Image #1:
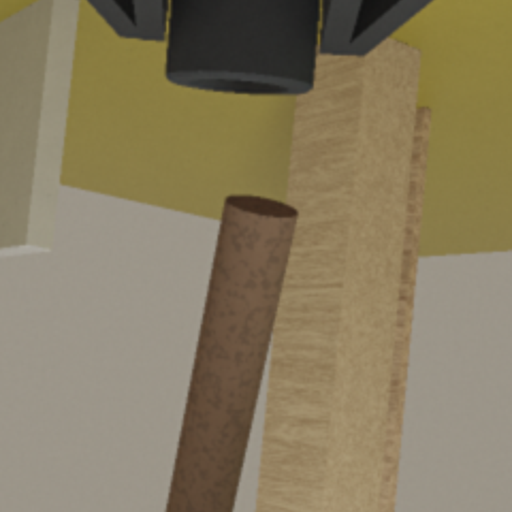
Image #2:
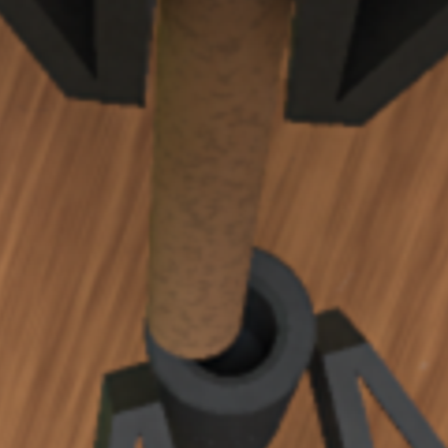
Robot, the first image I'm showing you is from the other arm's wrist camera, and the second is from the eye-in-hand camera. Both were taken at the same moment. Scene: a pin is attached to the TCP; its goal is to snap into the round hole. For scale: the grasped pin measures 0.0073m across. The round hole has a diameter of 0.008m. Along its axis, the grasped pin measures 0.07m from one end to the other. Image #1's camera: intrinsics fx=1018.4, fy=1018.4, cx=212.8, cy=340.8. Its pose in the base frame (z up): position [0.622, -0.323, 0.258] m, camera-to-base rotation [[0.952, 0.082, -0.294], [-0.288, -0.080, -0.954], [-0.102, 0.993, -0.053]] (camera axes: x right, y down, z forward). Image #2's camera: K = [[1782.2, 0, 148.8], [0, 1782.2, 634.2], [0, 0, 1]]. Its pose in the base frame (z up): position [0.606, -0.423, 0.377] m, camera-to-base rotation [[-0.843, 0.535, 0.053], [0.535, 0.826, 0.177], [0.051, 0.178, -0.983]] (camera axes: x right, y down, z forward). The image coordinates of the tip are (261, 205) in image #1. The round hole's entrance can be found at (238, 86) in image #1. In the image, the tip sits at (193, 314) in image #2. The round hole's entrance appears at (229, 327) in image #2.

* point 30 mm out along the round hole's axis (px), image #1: (214, 393)
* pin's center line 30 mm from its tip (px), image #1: (207, 472)
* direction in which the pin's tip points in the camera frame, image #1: [0.18, -0.91, -0.37]
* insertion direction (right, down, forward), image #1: [0.08, -0.99, -0.14]
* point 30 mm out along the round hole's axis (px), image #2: (240, 249)
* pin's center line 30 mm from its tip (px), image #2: (215, 98)
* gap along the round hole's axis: 11.1 mm
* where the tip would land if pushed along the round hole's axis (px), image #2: (193, 338)
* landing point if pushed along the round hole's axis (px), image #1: (271, 88)
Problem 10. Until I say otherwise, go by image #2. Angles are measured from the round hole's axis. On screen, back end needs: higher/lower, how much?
Lower, 15°
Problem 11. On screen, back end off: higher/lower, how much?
Higher, 15°
